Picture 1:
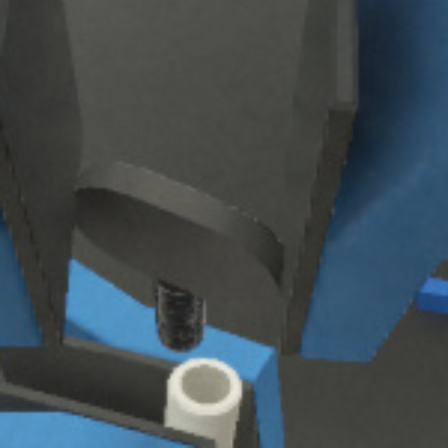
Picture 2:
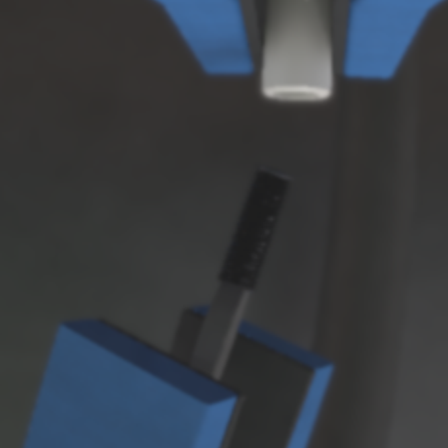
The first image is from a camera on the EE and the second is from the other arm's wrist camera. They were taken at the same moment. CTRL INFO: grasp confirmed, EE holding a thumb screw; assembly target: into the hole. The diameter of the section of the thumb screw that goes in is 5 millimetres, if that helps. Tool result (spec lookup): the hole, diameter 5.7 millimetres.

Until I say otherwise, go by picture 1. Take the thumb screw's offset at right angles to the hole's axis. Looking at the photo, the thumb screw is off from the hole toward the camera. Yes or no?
Yes

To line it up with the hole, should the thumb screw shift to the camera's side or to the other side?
the other side

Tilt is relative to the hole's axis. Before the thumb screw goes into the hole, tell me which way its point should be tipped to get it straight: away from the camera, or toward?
Toward

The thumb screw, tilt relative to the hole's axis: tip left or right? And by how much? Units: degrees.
2.3° right

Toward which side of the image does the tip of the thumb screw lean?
Right

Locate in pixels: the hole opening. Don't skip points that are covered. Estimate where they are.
x=205, y=384

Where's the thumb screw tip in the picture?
x=180, y=332

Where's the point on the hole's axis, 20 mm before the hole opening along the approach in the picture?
x=223, y=259

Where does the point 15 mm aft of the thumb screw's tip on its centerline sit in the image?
x=179, y=269

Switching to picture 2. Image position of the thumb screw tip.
x=275, y=170

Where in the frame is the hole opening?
x=296, y=94

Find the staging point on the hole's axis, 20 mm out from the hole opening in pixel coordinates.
x=290, y=258

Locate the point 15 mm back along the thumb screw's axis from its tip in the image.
x=234, y=288

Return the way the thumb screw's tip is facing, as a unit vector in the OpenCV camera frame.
[0.34, -0.90, -0.27]

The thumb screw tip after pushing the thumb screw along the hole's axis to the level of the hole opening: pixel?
x=278, y=91

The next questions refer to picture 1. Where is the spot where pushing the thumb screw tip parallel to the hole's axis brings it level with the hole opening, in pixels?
x=175, y=387
